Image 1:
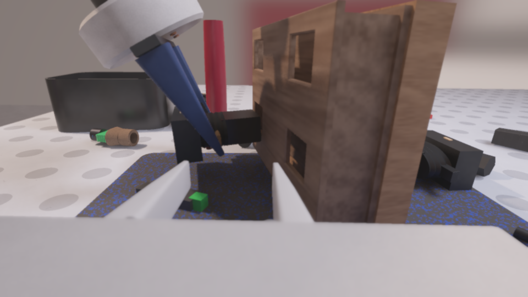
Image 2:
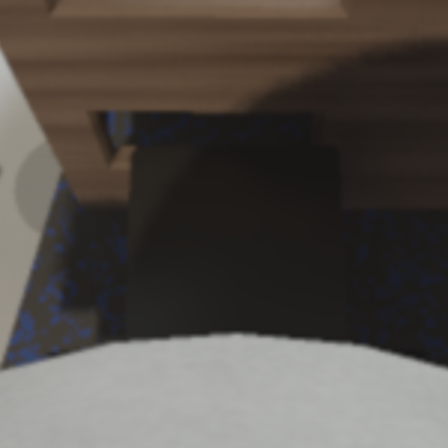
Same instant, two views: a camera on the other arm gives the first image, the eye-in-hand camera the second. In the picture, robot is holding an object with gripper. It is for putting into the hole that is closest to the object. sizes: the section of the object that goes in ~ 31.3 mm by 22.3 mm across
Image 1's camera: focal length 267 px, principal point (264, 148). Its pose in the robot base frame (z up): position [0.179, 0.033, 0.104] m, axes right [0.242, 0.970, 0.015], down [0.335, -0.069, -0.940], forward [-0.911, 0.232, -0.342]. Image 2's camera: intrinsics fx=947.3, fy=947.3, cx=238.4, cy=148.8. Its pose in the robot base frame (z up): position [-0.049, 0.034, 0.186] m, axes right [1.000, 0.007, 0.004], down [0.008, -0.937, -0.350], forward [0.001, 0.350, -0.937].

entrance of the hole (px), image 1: (257, 117)
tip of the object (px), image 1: (256, 124)
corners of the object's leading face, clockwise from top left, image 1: (252, 109), (260, 116), (261, 140), (253, 131)
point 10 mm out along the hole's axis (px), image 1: (247, 117)
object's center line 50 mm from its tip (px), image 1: (200, 130)
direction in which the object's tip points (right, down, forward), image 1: [0.97, -0.12, 0.23]
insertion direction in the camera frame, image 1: [0.97, -0.07, 0.23]
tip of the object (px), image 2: (235, 165)
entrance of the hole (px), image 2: (208, 142)
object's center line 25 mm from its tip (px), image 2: (236, 322)
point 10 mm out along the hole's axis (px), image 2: (207, 204)
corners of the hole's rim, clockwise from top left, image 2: (93, 112), (319, 114), (307, 168), (113, 167)
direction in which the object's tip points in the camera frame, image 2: [-0.01, -0.95, 0.30]
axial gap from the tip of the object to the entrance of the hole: 2 mm
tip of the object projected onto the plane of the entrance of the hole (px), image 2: (235, 155)
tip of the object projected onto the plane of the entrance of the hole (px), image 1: (258, 124)
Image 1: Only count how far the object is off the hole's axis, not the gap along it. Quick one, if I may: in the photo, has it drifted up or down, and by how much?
Down, 6 mm
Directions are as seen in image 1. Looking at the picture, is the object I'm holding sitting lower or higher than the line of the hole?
lower
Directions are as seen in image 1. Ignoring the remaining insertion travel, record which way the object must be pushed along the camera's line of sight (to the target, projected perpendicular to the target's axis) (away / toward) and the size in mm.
Away, 3 mm
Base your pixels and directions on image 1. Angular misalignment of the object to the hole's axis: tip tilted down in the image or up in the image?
up
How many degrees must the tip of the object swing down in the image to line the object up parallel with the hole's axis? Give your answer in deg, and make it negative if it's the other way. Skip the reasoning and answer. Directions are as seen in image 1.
2.8
